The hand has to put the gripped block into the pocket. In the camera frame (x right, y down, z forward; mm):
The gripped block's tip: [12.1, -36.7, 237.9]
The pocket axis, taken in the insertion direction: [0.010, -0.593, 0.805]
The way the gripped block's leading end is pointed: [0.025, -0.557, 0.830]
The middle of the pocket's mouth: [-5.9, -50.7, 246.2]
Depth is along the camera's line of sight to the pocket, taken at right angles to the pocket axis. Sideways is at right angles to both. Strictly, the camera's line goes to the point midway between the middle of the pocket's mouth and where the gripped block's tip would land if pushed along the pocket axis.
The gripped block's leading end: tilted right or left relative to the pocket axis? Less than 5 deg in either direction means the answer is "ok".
ok
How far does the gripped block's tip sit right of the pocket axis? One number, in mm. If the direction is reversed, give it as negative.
18.1
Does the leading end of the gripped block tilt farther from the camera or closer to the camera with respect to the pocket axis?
Farther
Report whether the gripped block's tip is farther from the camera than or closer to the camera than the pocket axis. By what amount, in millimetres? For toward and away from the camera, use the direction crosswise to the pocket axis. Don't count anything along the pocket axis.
Farther, 6.5 mm
